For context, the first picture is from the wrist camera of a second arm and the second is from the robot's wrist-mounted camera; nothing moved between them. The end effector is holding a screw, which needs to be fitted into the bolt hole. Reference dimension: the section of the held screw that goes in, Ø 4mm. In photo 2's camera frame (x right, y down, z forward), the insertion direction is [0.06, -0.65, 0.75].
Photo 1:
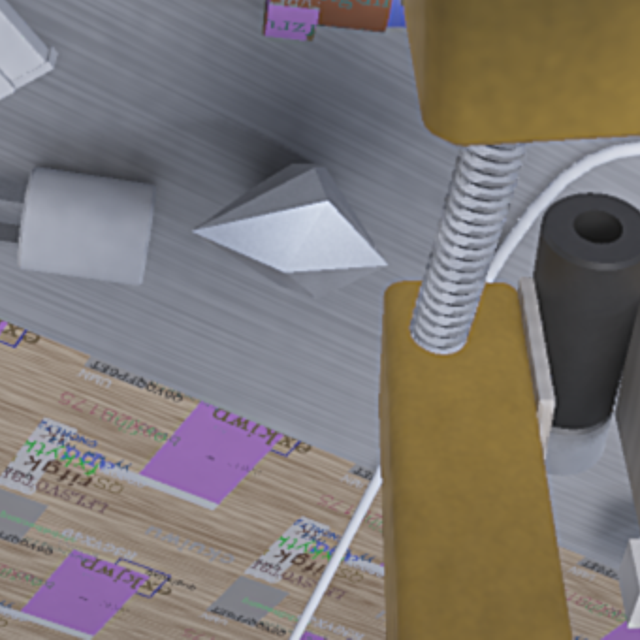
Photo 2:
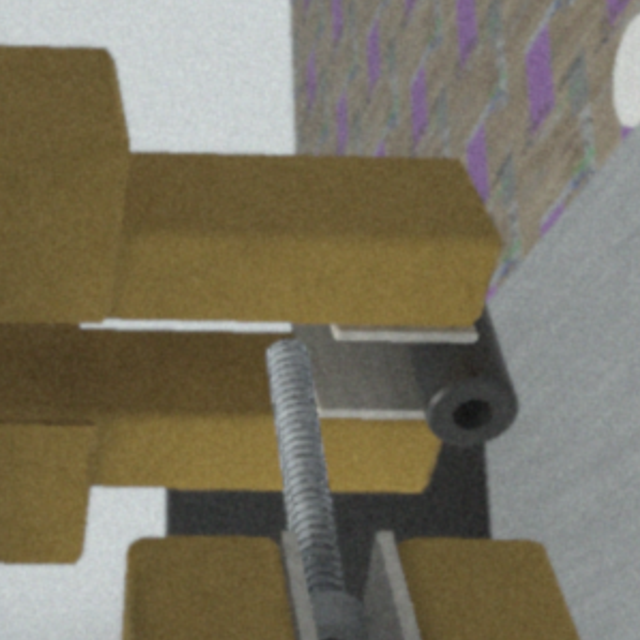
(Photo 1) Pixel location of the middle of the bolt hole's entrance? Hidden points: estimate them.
[598, 226]

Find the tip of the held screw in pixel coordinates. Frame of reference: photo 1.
[437, 333]

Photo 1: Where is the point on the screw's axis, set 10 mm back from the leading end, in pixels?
[471, 222]

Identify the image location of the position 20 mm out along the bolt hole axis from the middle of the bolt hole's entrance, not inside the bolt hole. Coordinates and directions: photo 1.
[636, 35]

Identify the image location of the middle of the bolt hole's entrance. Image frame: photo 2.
[473, 414]

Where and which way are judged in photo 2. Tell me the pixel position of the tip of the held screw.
[287, 352]

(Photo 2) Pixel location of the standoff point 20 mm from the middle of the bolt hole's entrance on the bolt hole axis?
[511, 545]

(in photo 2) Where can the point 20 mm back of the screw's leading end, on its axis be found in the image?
[310, 519]

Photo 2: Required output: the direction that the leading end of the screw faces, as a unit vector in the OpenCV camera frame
[0.03, -0.76, 0.65]

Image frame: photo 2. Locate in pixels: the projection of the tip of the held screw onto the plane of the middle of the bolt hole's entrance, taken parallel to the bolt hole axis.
[275, 277]

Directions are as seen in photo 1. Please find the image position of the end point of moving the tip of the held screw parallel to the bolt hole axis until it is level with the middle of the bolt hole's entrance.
[426, 448]

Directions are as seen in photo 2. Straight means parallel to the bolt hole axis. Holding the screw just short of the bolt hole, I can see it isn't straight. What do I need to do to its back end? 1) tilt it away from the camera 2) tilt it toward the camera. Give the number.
2

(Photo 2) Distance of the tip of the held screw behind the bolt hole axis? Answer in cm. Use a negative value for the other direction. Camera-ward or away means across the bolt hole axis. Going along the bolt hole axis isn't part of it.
-2.34

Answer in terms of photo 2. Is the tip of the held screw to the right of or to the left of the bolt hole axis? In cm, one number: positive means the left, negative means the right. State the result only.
1.62

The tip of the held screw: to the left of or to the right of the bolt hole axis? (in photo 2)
left

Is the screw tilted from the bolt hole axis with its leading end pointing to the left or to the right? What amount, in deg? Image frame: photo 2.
1° right

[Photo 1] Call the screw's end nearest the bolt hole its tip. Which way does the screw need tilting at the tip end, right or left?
Right

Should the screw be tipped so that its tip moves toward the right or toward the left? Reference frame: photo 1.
Its tip should move toward the right.
